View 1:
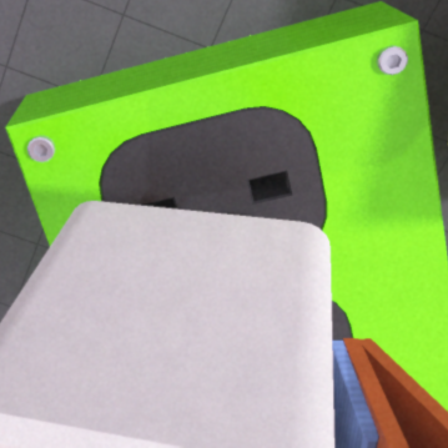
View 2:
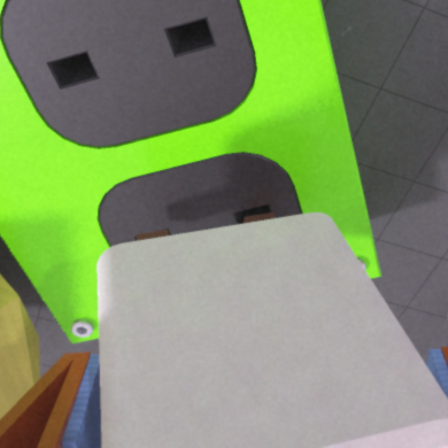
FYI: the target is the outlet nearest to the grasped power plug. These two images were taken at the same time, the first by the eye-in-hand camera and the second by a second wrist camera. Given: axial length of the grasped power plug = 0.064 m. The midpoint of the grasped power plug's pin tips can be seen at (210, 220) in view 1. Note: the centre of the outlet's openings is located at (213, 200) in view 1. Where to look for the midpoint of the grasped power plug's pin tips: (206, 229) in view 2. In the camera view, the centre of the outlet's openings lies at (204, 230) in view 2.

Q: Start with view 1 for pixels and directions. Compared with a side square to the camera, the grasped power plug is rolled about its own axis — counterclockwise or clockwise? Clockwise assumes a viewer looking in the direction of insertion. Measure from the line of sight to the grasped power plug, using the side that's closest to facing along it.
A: counterclockwise
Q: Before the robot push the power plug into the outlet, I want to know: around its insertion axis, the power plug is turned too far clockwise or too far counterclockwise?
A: Too far clockwise
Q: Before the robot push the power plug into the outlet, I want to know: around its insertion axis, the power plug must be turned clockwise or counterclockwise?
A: Counterclockwise
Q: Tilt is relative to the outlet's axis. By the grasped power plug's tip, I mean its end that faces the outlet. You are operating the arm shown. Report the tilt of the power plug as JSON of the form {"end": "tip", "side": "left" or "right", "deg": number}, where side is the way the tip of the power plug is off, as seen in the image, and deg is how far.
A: {"end": "tip", "side": "right", "deg": 13}
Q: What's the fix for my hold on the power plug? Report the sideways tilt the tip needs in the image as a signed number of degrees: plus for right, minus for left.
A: -13°
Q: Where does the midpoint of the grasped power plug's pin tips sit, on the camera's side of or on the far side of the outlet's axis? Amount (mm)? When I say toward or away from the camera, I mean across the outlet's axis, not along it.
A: 2 mm to the far side
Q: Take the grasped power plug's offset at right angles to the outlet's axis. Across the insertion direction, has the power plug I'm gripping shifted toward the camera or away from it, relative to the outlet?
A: It has shifted away from the camera.
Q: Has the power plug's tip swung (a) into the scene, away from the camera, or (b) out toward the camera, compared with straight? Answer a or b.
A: b
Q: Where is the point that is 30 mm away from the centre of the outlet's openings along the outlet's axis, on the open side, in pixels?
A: (228, 289)
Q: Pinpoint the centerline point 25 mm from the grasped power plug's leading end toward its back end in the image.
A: (187, 303)
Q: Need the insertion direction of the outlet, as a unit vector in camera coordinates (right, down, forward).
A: [0.03, -0.37, 0.93]
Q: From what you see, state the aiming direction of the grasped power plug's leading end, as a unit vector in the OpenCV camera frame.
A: [0.24, -0.42, 0.87]
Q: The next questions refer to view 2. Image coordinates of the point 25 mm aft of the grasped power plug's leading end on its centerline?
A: (231, 311)
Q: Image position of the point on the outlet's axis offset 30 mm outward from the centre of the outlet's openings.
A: (196, 340)
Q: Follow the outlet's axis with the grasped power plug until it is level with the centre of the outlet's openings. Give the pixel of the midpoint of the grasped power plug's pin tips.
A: (207, 220)
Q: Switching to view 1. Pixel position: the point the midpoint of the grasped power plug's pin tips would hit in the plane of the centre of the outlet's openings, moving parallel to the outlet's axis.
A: (209, 212)
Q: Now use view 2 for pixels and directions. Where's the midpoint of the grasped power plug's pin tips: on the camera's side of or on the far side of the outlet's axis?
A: camera's side
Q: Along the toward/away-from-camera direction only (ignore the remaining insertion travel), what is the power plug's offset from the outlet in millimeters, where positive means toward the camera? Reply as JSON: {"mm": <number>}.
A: {"mm": 3}
